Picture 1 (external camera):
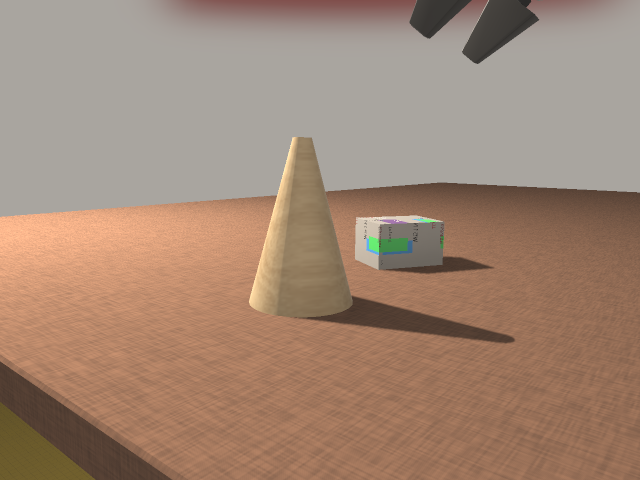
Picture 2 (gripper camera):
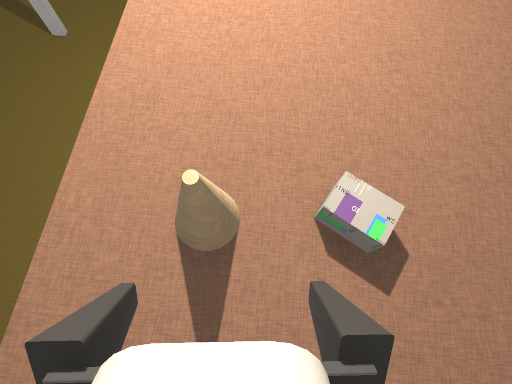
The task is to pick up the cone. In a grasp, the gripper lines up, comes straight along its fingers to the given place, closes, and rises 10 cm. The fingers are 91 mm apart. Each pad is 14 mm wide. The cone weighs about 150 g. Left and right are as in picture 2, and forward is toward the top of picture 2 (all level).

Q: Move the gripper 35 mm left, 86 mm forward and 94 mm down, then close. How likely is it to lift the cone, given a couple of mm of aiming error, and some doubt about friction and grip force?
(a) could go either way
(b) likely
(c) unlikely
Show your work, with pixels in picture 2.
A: Open fingertips: [146, 198] and [244, 198]
Their height above the table: 91 mm
Way in: clear.
The fingers overlap it by 15 mm from their tips.
Width at the pads: 28 mm
Once gripped, the pads press on it about 20° from head-on.
Weight: about 150 g
Center of mass: [203, 209]
The pads can hold that.
Answer: b
